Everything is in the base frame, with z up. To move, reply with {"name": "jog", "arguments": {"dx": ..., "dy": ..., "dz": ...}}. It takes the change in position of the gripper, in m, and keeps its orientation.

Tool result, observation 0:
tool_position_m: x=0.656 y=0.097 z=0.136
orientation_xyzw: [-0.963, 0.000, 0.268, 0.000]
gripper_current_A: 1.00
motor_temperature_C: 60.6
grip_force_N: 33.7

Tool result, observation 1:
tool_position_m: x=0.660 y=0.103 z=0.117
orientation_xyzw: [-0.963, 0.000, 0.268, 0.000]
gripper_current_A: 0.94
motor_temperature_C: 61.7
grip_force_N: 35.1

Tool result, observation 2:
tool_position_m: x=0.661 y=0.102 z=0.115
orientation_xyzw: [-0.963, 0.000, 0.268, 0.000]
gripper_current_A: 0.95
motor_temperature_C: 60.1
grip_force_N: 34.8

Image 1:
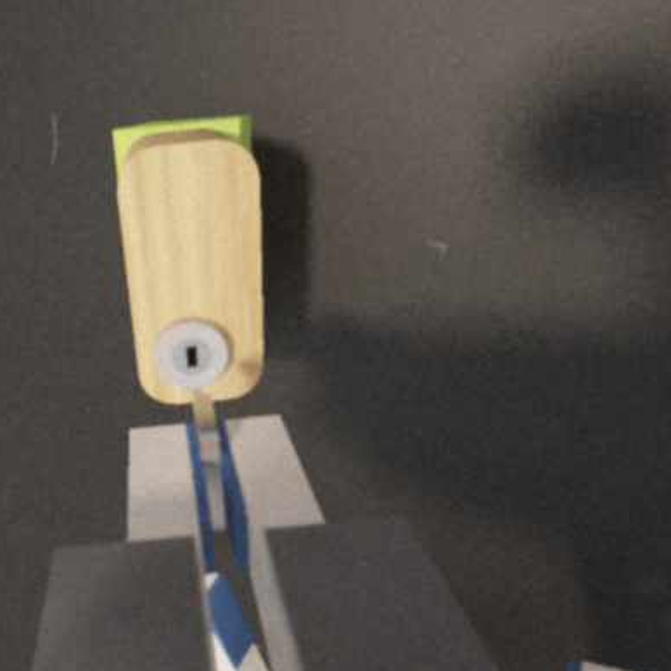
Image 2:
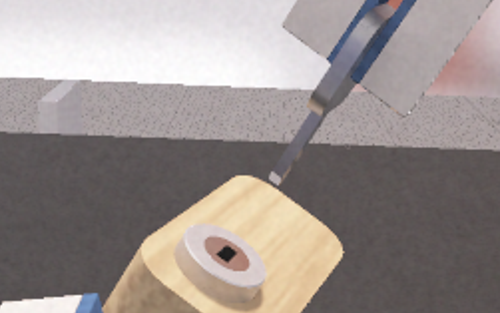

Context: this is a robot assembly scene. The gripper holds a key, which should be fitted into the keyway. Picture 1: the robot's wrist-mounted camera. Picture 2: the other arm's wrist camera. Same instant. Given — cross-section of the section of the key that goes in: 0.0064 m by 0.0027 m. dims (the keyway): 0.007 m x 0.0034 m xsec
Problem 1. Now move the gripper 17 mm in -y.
{"name": "jog", "arguments": {"dx": 0.000, "dy": -0.017, "dz": 0.000}}

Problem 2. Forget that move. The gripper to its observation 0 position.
{"name": "jog", "arguments": {"dx": -0.005, "dy": -0.005, "dz": 0.021}}

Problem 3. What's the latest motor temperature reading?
60.1 C
